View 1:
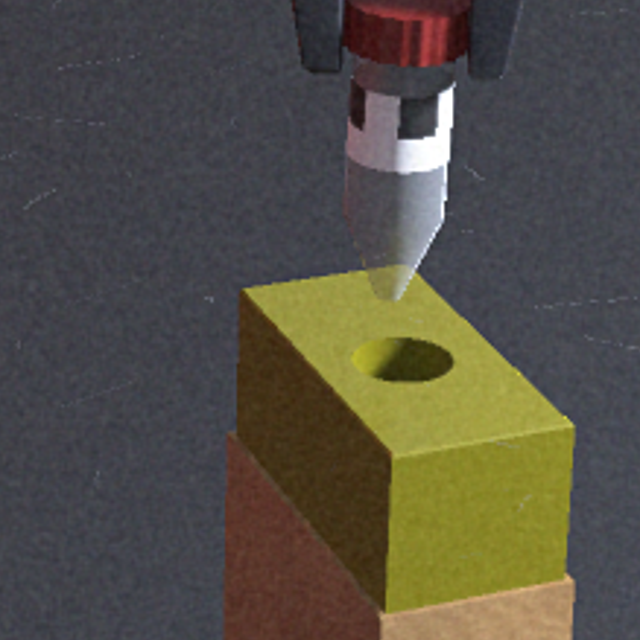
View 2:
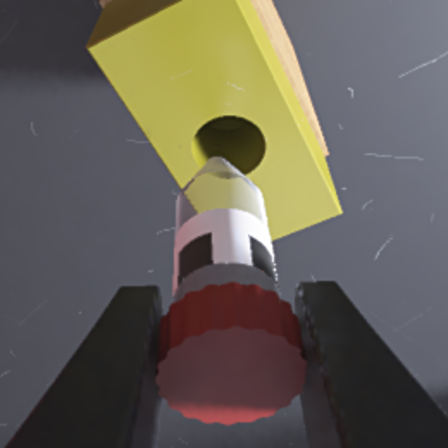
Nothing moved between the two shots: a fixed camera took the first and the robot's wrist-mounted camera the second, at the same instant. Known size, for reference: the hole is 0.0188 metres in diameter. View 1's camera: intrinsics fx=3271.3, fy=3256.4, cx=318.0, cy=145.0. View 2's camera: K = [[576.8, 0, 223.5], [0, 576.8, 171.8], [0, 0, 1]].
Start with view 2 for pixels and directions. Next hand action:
Shift the held tube 3.2 mm right and 2.8 mm away from the camera. Then slide it straight in.
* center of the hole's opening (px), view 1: x=402, y=359
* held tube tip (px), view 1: x=387, y=295
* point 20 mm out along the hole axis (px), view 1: x=407, y=261
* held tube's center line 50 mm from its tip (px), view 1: x=405, y=42
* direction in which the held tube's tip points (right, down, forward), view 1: [-0.05, 0.92, 0.39]
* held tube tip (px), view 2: x=216, y=164
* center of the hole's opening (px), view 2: x=229, y=148
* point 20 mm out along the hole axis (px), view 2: x=232, y=194
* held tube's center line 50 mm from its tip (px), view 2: x=228, y=334
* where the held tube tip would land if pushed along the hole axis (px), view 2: x=215, y=139
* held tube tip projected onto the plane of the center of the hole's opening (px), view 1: x=385, y=352
